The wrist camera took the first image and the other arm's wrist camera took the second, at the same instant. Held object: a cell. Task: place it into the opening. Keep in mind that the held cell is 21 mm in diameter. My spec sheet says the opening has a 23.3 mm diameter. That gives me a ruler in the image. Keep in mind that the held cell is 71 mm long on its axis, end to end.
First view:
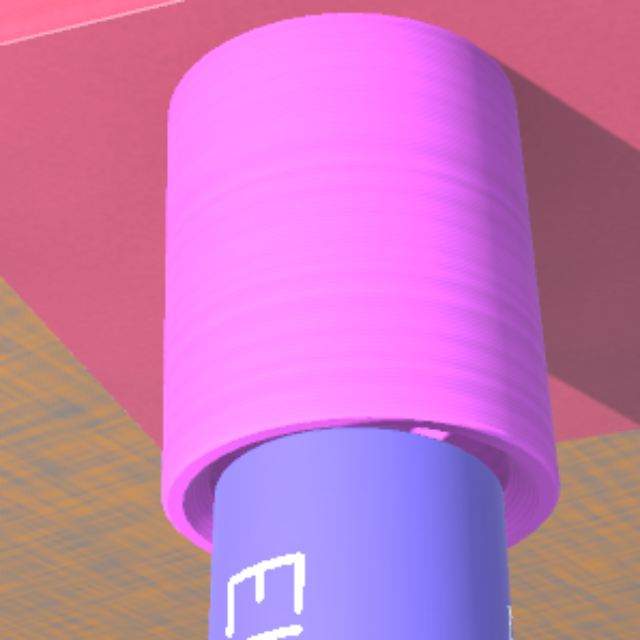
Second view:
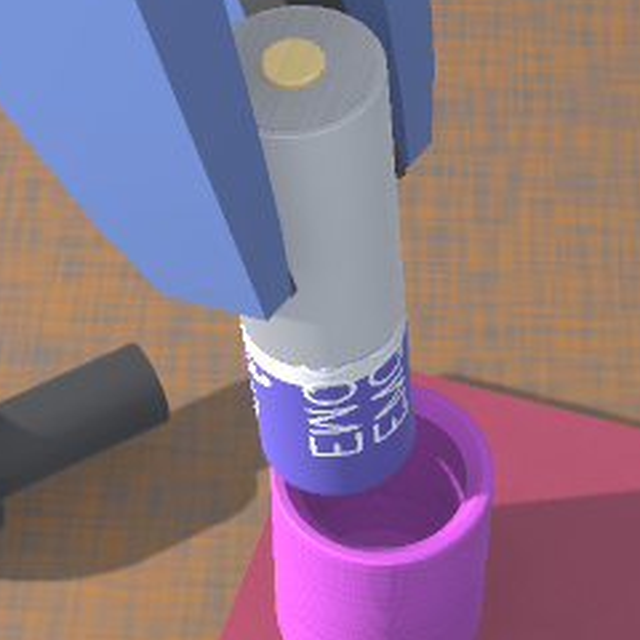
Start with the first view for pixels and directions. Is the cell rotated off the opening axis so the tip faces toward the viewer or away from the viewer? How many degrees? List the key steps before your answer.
If it were straight, the cell would be seen about 66° from end-on
It's seen about 62° from end-on
Its tail end leans 66 - 62 = 4° toward the viewer, so its tip points away from the viewer
Final answer: 4° away
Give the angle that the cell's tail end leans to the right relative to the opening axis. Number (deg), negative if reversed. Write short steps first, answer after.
Tip at (358, 496)
10 mm back along its center line: (359, 625)
If it were straight, that would be at (364, 629)
The difference has a component of 4.6 px to the left
At about 14.37 px/mm, that's 4.6 / 14.37 = 0.3 mm
Its tail end leans asin(0.3 / 10) = 2° that way, so its tip points to the right
Final answer: -2
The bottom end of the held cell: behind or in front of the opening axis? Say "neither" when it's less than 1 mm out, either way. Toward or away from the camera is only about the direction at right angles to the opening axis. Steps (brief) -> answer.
The first view: tip at (358, 496), opening at (360, 504)
The second view: tip at (337, 432), opening at (382, 468)
Let g be the gap along the axis, d the offset away from the first view's camera, and s the offset to the right in the first view
s ≈ -0.1 mm
In the first view it looks -0.6 mm out along the axis: 0.91 g + 0.41 d = -0.6
In the second view it looks -6.2 mm across the axis (right is positive): 0.85 d + 0.53 s = -6.2
Solving: g = 2.6 mm, d = -7.2 mm
Final answer: in front
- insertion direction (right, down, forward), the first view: [0.01, -0.80, 0.60]
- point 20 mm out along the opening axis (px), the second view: (385, 380)
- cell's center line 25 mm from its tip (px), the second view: (323, 318)
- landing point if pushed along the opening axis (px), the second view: (337, 443)
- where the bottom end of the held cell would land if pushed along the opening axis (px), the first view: (356, 463)
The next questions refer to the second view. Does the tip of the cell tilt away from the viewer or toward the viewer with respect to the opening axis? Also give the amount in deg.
1° toward
